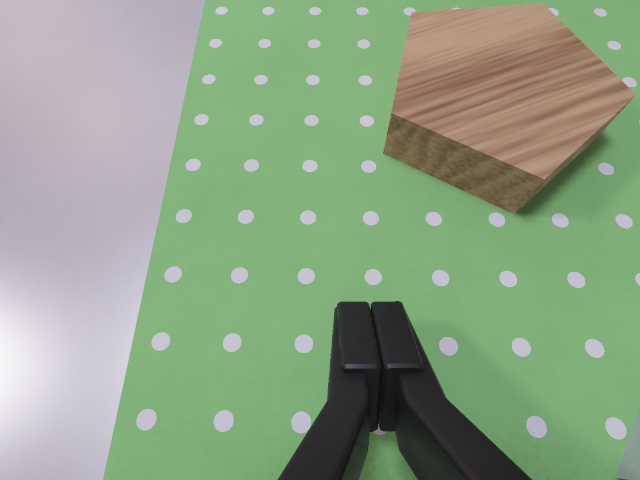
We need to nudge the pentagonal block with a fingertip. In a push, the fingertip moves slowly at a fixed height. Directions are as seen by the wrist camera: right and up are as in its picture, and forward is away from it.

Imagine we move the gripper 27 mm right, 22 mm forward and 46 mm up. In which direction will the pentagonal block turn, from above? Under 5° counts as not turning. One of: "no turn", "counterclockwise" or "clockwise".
no turn
